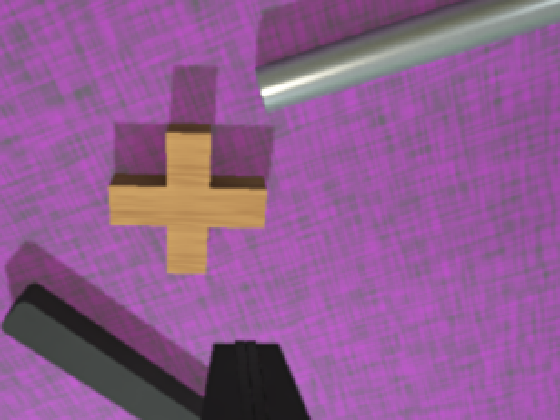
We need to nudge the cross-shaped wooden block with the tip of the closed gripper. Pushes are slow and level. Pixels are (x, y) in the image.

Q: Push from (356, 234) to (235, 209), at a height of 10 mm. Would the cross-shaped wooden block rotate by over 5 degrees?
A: No
